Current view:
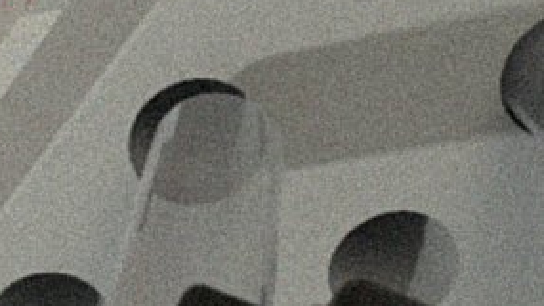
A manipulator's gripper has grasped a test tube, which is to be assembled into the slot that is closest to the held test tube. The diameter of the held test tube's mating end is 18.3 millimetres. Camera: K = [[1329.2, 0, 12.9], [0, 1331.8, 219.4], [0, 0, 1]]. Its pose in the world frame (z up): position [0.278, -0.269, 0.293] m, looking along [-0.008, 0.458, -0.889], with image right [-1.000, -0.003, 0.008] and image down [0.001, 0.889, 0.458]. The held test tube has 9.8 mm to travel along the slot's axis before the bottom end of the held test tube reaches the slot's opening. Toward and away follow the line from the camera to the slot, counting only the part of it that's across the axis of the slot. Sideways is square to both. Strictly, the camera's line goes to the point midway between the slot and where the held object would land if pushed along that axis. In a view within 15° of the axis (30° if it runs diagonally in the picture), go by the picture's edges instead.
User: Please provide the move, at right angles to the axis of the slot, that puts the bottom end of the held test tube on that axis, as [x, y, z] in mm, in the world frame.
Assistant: [1.4, 3.0, 0.0]
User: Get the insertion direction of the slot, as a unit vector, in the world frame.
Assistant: [0.00, 0.00, -1.00]
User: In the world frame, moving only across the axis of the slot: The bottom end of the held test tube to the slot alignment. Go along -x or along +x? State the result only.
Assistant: +x
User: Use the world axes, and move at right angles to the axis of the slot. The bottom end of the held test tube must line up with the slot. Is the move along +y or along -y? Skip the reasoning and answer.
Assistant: +y
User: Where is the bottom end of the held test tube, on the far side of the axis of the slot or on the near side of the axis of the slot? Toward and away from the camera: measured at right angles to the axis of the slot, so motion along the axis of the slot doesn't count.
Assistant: Near side
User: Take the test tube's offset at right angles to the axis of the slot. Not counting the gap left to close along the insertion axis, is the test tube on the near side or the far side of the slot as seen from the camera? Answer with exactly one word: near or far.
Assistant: near
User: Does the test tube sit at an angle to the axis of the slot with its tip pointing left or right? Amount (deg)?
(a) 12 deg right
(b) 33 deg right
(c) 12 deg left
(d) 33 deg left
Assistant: a
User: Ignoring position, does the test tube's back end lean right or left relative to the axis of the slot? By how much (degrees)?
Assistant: 12 deg left
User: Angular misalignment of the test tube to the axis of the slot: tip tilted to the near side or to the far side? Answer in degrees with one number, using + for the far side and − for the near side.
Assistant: 5
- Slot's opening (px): (197, 143)
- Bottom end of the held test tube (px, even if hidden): (218, 152)
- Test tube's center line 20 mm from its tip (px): (206, 215)
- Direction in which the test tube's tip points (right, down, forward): [0.21, -0.45, 0.87]
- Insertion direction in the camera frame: [-0.01, -0.46, 0.89]
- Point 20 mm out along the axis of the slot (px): (216, 204)
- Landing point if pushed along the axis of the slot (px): (208, 124)
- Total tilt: 12 deg
